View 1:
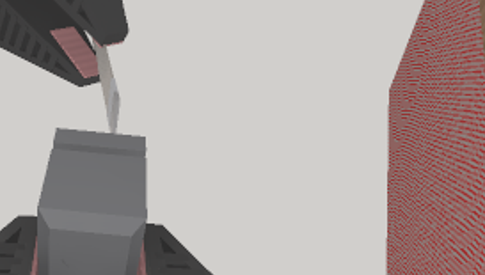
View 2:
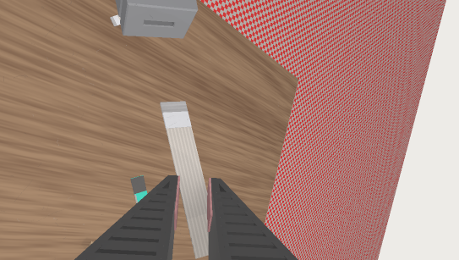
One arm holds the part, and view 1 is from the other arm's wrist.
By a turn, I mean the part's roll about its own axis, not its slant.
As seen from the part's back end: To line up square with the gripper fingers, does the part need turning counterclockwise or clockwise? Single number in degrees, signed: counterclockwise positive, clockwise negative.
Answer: 17

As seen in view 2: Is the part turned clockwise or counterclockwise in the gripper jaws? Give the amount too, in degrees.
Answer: 17° clockwise

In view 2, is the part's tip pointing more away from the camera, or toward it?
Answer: Away
